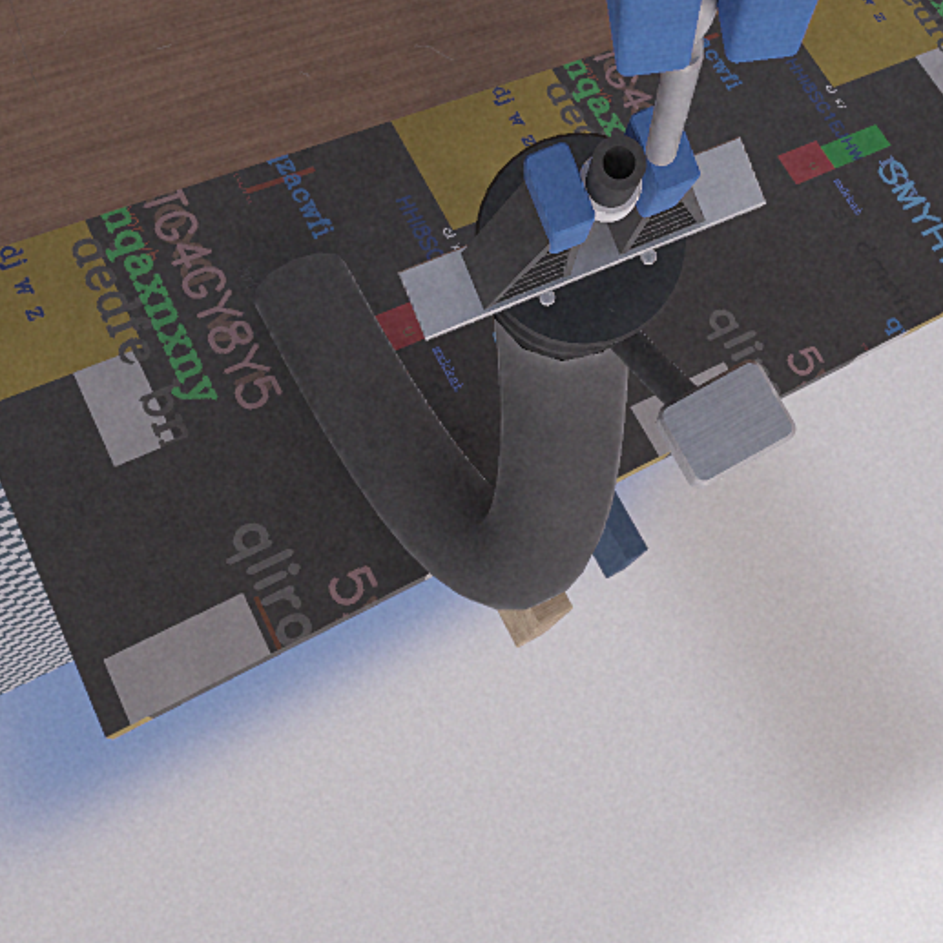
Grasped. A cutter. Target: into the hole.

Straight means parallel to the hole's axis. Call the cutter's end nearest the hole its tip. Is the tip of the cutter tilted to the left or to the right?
The tip is tilted to the right.
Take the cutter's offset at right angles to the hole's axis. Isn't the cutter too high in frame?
No
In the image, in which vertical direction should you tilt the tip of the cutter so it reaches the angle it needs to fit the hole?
Up
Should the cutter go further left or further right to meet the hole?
left
